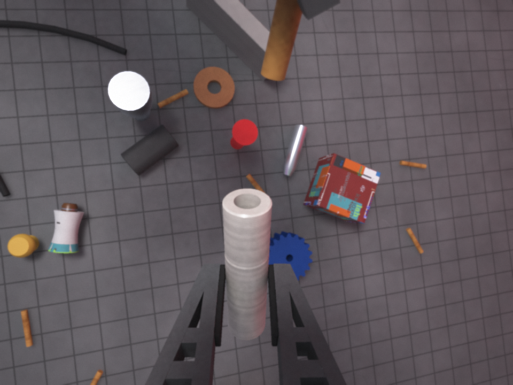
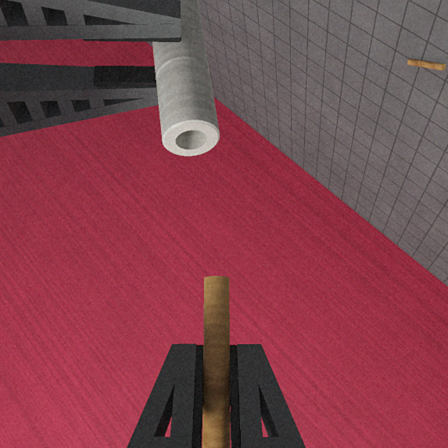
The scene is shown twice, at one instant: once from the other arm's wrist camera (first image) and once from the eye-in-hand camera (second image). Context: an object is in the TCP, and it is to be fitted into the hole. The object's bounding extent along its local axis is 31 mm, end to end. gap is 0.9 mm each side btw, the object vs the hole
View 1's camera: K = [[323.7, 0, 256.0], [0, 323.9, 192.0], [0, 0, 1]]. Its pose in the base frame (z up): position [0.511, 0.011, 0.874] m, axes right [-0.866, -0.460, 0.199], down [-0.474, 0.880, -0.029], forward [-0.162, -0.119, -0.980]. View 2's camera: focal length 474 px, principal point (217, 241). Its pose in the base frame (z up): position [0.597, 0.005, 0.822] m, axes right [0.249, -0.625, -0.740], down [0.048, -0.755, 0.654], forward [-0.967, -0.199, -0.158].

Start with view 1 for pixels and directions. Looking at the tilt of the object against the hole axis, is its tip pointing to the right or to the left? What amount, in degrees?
Left, 10.7°

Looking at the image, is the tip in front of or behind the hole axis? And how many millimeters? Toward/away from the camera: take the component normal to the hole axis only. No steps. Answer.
Behind, 2.0 mm

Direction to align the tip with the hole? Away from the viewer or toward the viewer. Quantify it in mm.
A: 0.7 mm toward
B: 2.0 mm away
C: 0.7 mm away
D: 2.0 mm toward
D
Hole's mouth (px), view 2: (191, 140)
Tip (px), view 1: (272, 75)
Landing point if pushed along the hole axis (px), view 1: (267, 196)
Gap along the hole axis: 28.8 mm
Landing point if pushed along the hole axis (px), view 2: (199, 153)
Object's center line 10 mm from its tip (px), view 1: (286, 20)
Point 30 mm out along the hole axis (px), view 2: (209, 275)
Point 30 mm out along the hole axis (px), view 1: (248, 71)

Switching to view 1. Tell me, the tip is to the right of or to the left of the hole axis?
Right

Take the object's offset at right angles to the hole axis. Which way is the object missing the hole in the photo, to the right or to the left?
It's missing it to the right.
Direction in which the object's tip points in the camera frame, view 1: [-0.20, 0.75, 0.63]
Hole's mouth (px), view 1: (247, 201)
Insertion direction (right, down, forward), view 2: [-0.13, -0.90, 0.41]
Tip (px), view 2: (216, 278)
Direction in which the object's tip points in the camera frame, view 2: [0.00, -0.97, 0.24]

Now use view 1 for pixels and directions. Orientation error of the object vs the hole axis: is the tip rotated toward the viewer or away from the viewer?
Away

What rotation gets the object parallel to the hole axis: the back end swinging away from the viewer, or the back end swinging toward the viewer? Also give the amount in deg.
Away, 6.6°

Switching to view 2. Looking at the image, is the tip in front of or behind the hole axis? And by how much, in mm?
Behind, 5.1 mm

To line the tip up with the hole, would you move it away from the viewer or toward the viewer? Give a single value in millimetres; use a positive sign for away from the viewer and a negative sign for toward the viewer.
-5.1
